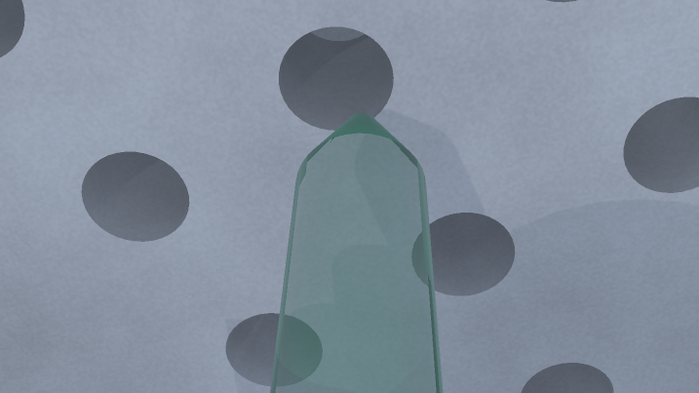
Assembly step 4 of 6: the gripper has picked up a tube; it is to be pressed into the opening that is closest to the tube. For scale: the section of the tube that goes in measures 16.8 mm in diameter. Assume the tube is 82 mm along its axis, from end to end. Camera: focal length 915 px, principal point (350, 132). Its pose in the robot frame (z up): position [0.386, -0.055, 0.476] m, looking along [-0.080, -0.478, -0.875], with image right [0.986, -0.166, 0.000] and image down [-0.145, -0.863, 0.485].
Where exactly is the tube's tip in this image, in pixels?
(362, 125)

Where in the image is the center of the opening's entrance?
(336, 80)

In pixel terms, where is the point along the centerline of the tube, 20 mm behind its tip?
(360, 211)

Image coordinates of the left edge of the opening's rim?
(278, 79)

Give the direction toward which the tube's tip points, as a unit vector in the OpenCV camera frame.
[0.02, -0.54, 0.84]

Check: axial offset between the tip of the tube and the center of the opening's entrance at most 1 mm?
no

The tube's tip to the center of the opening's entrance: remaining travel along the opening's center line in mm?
15.4 mm

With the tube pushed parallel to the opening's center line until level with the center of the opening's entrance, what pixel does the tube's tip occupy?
(360, 78)

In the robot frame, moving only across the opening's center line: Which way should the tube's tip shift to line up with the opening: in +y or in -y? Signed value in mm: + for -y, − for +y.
-0.4

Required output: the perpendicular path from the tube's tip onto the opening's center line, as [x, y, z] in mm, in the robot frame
[-3.9, 0.4, 0.0]

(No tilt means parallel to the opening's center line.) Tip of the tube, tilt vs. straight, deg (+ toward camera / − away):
4°

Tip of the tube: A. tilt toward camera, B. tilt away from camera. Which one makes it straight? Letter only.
B

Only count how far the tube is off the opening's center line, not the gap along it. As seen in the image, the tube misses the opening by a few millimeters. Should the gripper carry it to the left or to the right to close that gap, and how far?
To the left, 3.9 mm

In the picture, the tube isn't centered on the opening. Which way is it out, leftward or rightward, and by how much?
Rightward, 3.9 mm

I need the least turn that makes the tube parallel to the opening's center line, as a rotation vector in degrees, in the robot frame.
[-3, 2, 0]

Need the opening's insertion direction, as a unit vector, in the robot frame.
[0.00, 0.00, -1.00]

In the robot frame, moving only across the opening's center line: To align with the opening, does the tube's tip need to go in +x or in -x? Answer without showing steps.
-x

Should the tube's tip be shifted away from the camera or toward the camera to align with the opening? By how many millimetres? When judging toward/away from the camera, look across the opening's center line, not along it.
0.3 mm away

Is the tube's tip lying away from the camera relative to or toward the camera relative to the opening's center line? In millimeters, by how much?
0.3 mm toward
